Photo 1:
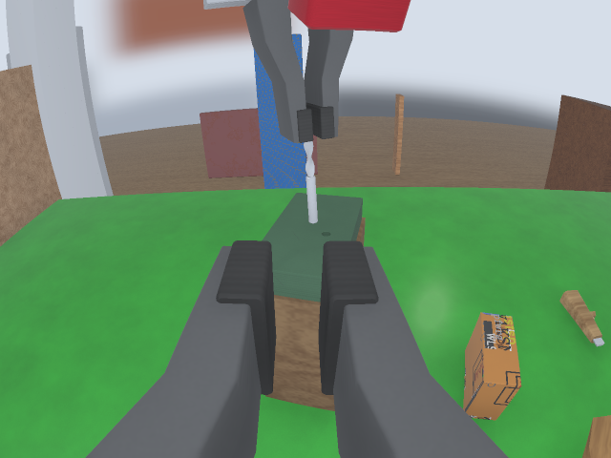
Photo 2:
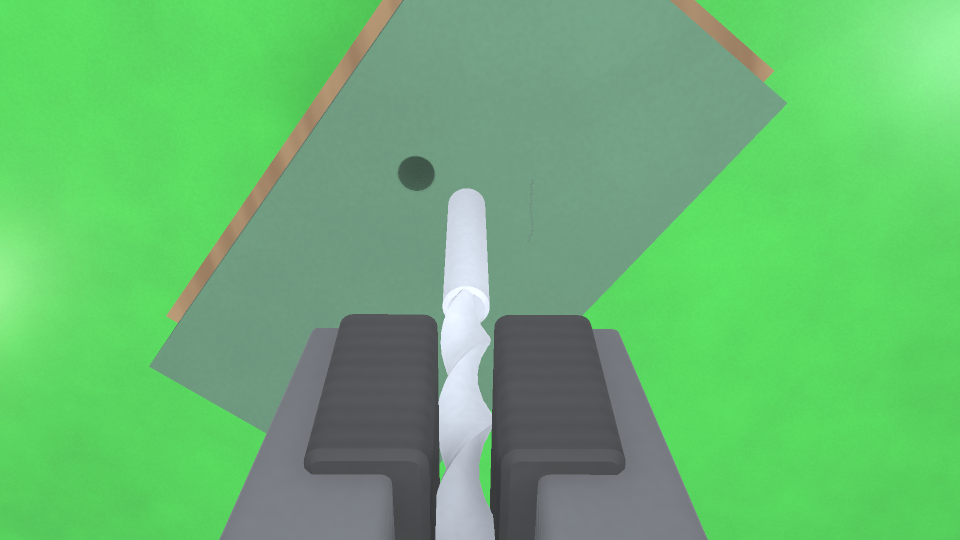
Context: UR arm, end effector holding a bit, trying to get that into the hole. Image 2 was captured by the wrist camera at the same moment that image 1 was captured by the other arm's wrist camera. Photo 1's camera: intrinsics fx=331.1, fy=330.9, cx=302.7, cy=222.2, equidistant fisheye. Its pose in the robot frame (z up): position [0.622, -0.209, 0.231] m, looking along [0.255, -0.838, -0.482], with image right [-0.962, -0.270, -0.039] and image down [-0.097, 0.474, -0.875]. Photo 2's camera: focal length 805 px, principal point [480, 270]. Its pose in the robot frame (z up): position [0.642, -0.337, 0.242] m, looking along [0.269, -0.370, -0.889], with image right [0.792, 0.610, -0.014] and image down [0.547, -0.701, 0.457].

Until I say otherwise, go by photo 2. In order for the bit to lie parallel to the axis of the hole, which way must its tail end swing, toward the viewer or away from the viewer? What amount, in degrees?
1 degree toward

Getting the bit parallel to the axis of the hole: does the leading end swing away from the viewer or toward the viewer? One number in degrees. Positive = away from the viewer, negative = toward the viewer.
1

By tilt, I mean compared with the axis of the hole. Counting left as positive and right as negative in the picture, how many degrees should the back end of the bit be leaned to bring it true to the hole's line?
2°

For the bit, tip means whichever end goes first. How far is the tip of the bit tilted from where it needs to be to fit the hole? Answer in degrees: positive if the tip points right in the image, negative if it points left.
-2°
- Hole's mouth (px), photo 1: [326, 233]
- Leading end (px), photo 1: [313, 221]
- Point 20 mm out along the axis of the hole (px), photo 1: [325, 203]
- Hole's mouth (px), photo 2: [416, 174]
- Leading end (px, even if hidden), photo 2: [466, 204]
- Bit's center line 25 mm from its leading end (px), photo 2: [466, 293]
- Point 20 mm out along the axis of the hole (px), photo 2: [402, 229]
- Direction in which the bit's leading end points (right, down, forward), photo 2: [-0.01, -0.47, 0.88]
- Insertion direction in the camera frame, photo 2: [0.01, -0.46, 0.89]
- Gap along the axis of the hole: 9.7 mm
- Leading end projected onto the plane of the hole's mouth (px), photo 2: [468, 179]
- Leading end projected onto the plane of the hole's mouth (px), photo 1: [313, 236]

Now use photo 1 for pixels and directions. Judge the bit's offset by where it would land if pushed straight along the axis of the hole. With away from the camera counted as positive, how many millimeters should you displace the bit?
2.5 mm

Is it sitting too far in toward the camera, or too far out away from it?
Too far in toward the camera

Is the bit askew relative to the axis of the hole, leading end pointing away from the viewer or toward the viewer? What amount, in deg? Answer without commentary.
0 degrees
